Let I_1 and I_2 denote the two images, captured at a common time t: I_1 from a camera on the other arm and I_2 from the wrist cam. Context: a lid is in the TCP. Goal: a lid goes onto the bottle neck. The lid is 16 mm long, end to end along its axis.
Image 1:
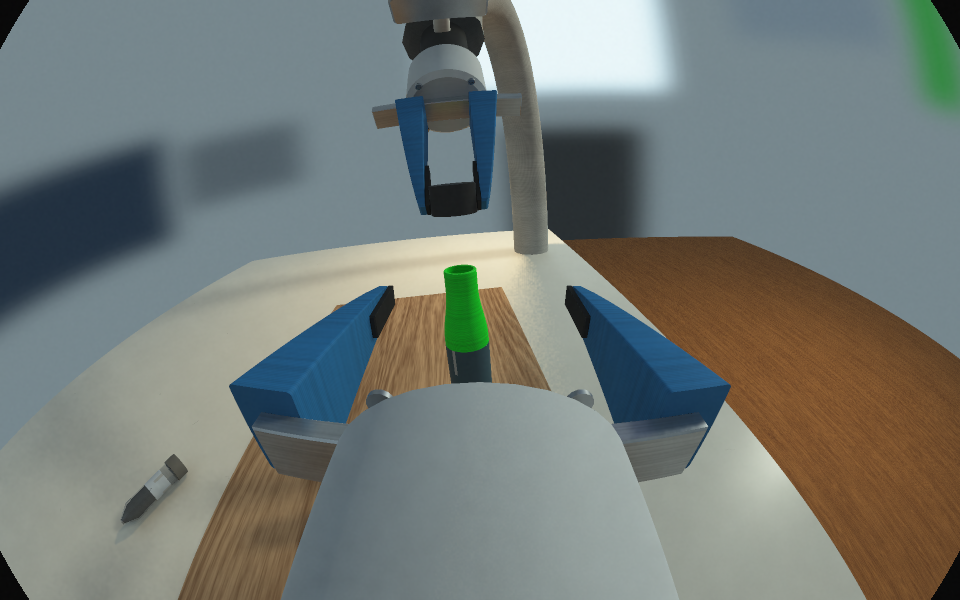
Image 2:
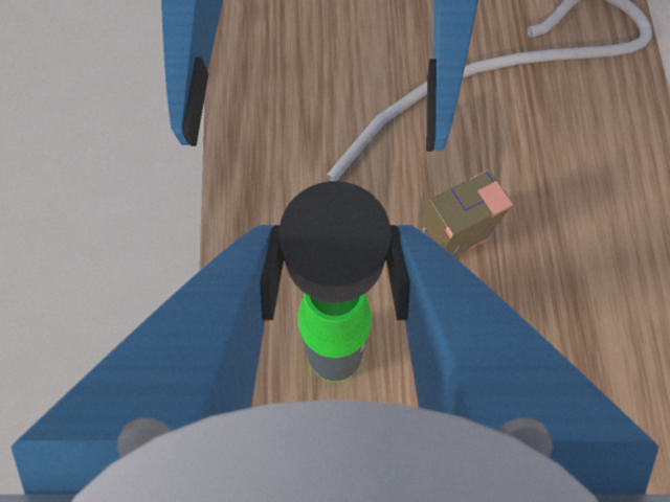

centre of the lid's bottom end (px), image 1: (454, 213)
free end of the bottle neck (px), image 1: (459, 269)
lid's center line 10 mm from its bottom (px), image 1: (452, 194)
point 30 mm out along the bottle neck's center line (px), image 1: (454, 216)
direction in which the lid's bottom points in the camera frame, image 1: [0.07, 0.92, 0.38]
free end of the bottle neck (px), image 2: (334, 290)
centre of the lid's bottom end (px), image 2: (335, 254)
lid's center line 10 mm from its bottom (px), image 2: (335, 241)
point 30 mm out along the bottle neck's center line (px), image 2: (334, 260)
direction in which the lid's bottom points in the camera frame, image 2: [0.00, 0.31, 0.95]
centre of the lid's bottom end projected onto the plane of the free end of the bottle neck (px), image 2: (335, 286)
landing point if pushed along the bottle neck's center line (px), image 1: (459, 269)
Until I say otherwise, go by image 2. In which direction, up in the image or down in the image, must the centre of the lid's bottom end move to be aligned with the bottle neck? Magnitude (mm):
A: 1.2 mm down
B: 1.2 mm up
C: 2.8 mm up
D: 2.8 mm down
A
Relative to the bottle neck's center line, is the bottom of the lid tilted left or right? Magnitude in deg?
0°
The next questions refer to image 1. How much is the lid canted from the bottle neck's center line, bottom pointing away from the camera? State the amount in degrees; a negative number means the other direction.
0
